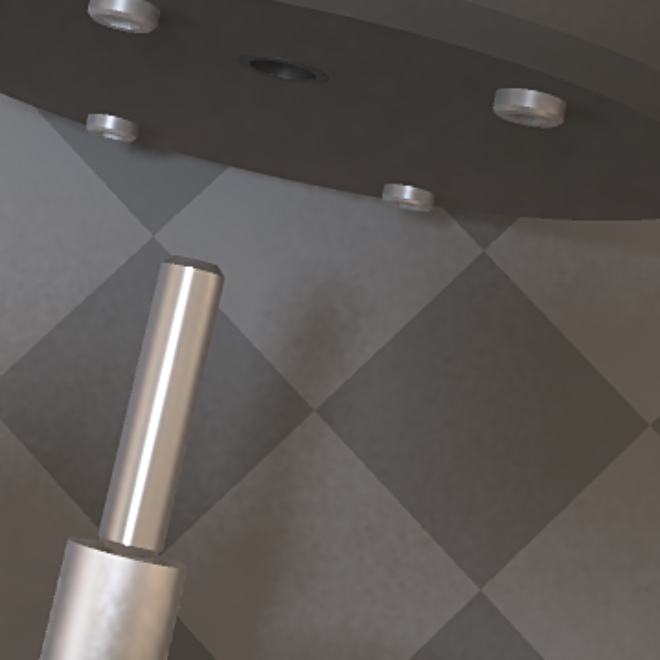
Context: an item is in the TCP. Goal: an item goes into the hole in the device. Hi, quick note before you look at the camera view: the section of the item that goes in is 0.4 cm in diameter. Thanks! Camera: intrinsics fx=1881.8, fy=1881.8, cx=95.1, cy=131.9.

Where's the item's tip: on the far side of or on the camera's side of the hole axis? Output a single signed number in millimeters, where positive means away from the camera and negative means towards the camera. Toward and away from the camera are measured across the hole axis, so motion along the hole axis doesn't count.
-1.9
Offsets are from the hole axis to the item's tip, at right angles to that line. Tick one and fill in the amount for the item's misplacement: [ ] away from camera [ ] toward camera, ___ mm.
Toward camera, 1.9 mm
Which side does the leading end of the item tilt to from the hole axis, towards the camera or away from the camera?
Towards
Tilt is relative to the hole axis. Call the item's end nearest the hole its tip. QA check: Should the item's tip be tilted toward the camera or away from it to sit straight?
The tip should be tilted 2° away from the camera.
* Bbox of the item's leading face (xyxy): [173, 255, 217, 266]
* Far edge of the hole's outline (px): (280, 76)
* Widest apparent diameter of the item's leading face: 45 px
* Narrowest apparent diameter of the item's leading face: 3 px
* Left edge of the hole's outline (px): (248, 61)
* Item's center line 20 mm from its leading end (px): (120, 585)
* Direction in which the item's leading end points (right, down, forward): [0.23, -0.97, 0.12]
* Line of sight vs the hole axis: 78°
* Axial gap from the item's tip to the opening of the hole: 13.3 mm
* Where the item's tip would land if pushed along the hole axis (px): (243, 53)
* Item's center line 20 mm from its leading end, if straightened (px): (120, 586)
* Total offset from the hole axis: 3.2 mm
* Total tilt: 2°
